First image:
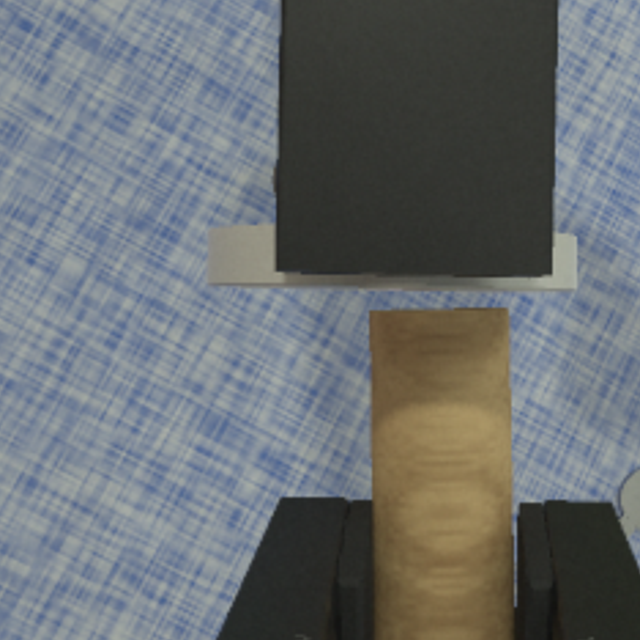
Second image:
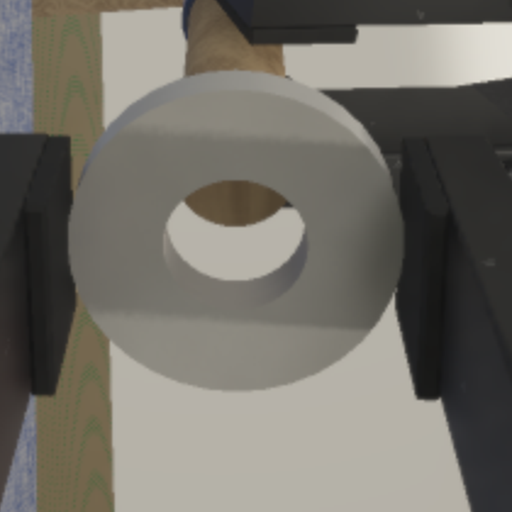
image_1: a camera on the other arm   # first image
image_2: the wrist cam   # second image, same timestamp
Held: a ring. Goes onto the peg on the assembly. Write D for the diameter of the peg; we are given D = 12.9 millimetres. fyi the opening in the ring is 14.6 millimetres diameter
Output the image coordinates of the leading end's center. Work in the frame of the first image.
(392, 289)
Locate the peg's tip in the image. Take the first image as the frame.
(439, 309)
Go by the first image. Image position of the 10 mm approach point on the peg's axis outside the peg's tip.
(437, 201)
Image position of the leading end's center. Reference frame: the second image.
(235, 219)
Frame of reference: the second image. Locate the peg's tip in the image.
(235, 173)
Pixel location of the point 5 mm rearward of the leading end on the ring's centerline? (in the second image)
(235, 246)
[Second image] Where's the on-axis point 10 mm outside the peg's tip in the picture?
(235, 227)
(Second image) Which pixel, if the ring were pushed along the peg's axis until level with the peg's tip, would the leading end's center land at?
(235, 209)
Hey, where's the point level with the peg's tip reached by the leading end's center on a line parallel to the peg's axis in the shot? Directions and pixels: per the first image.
(393, 310)
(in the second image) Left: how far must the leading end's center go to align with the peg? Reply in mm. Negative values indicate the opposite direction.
0.0
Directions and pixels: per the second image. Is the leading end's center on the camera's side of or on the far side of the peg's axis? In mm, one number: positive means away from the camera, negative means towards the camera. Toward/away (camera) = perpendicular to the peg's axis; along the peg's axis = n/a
4.3
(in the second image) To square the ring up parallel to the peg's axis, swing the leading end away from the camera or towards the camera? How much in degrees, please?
Towards, 2 deg
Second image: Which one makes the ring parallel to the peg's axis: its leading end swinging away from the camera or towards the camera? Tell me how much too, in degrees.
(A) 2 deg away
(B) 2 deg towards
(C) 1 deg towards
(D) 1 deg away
B
